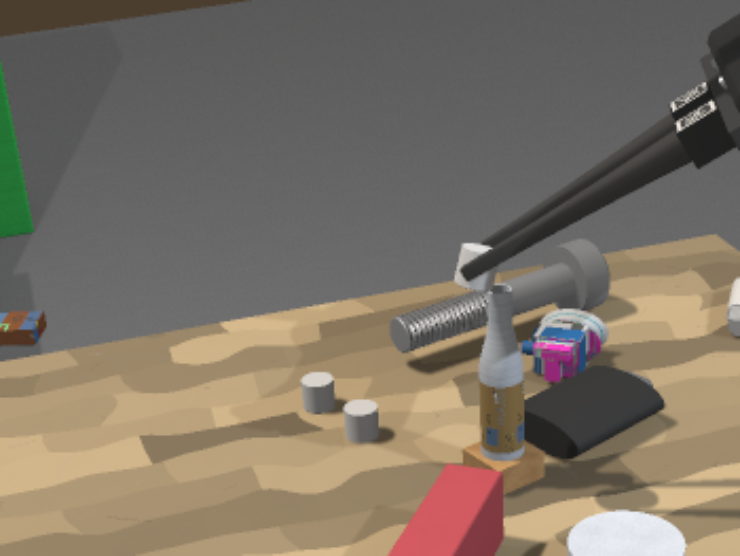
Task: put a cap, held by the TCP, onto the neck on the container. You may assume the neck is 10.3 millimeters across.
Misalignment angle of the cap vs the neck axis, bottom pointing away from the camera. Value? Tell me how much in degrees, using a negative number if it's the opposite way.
-10
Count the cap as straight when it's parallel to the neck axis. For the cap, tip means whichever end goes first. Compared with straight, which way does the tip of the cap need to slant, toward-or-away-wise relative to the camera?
Away from the camera
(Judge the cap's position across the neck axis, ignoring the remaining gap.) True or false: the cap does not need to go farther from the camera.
False
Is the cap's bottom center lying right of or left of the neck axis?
Left
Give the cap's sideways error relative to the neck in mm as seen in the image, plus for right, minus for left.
-11 mm
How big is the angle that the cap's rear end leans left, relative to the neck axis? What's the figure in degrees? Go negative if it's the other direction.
-15
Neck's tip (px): (499, 289)
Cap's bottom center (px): (473, 285)
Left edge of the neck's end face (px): (487, 289)
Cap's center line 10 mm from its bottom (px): (478, 261)
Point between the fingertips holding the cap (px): (464, 268)
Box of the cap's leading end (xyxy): [453, 279, 492, 291]
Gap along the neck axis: 9 mm
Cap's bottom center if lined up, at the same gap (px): (499, 269)
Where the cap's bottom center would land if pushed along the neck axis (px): (473, 305)
